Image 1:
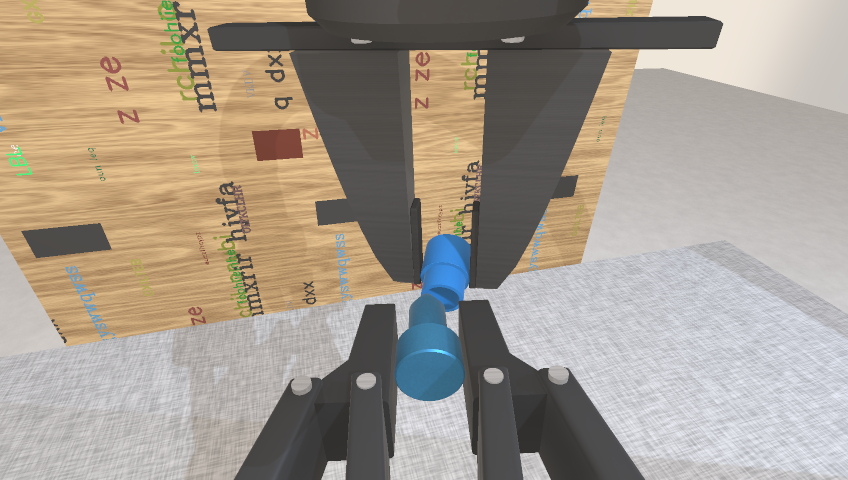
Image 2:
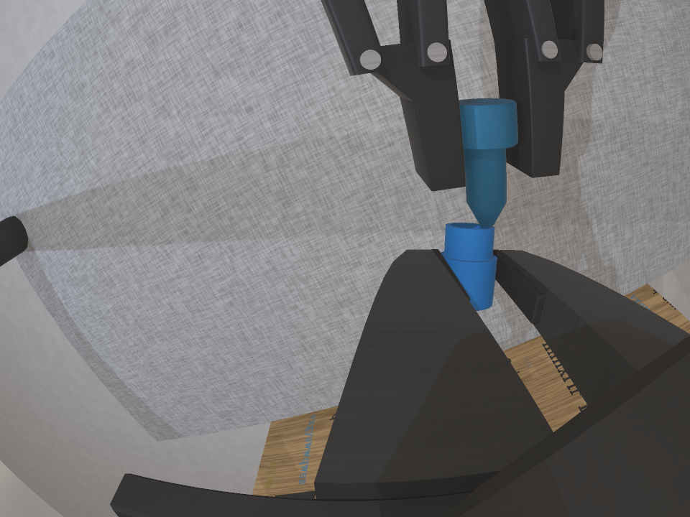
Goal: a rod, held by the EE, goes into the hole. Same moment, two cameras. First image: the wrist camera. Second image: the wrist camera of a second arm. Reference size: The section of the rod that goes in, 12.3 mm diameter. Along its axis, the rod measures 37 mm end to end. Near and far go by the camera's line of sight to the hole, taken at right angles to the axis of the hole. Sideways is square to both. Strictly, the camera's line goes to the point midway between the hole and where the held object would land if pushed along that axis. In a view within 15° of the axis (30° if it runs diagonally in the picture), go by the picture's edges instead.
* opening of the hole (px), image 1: (441, 298)
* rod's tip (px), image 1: (426, 298)
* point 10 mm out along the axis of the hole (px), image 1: (438, 322)
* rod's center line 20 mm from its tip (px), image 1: (428, 336)
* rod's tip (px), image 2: (486, 223)
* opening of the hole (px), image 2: (470, 225)
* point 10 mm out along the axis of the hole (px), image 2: (471, 192)
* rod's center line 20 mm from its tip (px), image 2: (485, 159)
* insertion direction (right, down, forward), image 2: [0.00, 0.98, 0.22]
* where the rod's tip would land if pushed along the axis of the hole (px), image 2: (486, 226)
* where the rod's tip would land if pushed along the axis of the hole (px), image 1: (427, 296)

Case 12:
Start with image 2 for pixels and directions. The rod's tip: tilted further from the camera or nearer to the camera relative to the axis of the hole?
further

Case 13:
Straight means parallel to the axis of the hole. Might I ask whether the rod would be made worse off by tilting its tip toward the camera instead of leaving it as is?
No

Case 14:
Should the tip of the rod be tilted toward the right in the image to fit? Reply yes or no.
no

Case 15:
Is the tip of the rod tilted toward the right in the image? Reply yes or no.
yes

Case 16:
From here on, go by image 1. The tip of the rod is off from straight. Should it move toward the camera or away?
toward

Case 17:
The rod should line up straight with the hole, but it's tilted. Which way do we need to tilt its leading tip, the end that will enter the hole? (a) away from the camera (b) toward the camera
b
